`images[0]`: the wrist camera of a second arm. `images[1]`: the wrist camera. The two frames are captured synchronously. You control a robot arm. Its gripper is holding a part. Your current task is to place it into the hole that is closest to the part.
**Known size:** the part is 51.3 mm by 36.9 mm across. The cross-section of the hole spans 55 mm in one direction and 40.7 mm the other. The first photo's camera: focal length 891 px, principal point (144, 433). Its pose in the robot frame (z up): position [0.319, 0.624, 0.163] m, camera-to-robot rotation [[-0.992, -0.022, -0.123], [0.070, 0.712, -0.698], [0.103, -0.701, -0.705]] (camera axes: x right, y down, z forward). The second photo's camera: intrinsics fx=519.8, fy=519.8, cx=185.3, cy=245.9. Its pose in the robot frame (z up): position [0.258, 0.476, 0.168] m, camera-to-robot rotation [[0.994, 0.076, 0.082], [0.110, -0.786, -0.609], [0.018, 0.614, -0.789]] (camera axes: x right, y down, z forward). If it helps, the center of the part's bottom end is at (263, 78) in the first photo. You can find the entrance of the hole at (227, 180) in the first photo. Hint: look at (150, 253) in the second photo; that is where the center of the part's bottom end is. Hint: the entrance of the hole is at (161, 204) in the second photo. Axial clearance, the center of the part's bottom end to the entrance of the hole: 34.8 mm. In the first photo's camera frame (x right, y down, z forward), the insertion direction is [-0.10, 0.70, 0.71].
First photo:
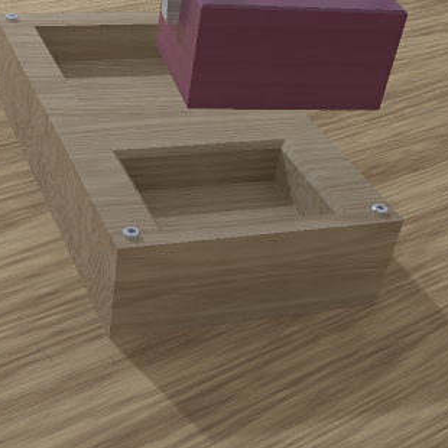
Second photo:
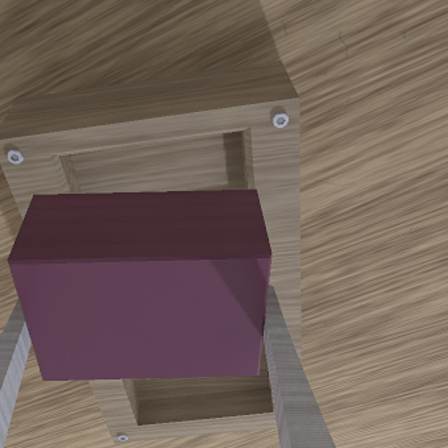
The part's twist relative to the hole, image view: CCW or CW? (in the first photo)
CW

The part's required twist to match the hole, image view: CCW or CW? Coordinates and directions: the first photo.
CCW

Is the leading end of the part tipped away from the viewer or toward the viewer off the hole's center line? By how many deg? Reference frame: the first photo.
0°

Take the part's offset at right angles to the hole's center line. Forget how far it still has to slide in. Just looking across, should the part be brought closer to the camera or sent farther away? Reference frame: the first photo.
farther away

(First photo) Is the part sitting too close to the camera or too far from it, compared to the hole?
Too close
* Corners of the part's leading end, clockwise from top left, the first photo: (158, 48), (329, 52), (375, 110), (188, 109)
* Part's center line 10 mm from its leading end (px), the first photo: (271, 40)
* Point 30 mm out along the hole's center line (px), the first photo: (245, 82)
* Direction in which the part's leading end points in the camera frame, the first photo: [-0.10, 0.70, 0.71]
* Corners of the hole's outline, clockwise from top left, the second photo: (57, 159), (244, 133), (252, 244), (92, 263)
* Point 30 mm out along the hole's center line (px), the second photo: (159, 265)
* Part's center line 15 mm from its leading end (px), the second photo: (147, 293)
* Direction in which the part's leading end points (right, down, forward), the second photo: [-0.02, -0.61, 0.79]
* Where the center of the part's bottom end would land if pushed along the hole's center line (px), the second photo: (154, 181)
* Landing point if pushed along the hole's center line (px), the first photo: (240, 195)

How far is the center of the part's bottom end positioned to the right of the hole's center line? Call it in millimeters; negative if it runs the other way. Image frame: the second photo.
-3
